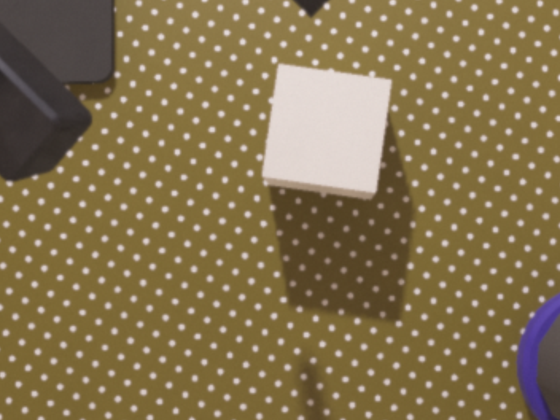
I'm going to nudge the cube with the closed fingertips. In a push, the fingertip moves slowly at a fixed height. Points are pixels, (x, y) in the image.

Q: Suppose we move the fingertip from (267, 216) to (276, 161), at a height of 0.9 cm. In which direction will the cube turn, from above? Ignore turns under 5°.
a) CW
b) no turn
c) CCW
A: a
